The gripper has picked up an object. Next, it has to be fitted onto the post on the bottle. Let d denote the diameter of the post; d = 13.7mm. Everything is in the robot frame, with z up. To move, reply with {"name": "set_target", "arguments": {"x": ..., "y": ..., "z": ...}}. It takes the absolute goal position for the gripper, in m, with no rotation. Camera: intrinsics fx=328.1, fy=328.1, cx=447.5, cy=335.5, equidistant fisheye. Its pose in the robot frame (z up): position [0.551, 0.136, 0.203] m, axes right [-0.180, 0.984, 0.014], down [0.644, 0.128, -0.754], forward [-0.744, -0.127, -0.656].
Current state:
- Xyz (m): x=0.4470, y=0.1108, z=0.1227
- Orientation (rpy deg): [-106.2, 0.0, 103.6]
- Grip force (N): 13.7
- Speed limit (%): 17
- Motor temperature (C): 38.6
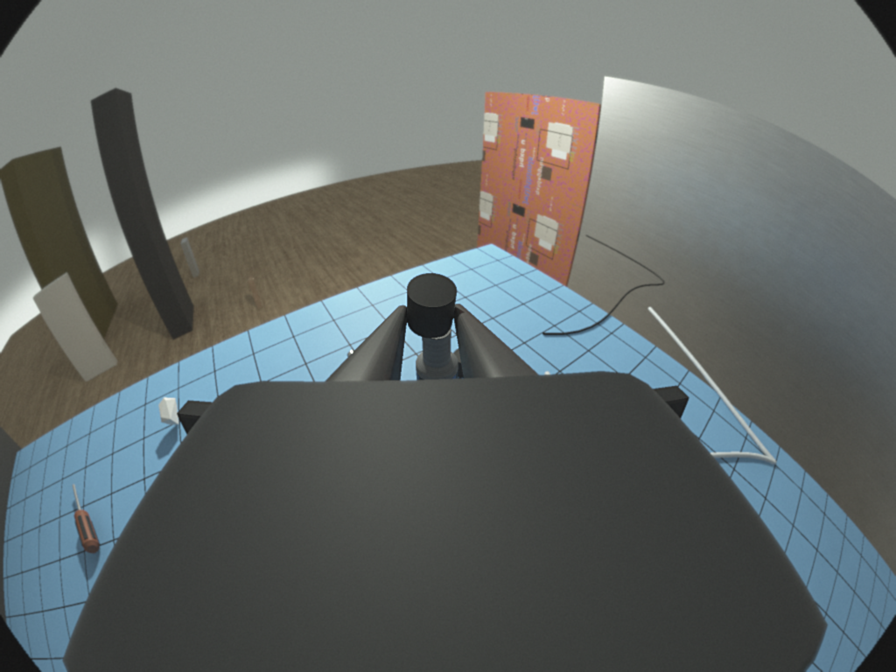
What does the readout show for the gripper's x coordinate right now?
0.4470 m
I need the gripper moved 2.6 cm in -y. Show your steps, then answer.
Now at x=0.4470, y=0.1108, z=0.1227
Move by x=0.0000, y=-0.0260, z=0.0000
x: 0.4470 + 0.0000 = 0.4470
y: 0.1108 - 0.0260 = 0.0848
z: 0.1227 + 0.0000 = 0.1227
Answer: {"name": "set_target", "arguments": {"x": 0.4470, "y": 0.0848, "z": 0.1227}}
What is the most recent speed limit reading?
17%
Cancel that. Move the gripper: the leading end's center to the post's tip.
{"name": "set_target", "arguments": {"x": 0.4371, "y": 0.1114, "z": 0.1103}}
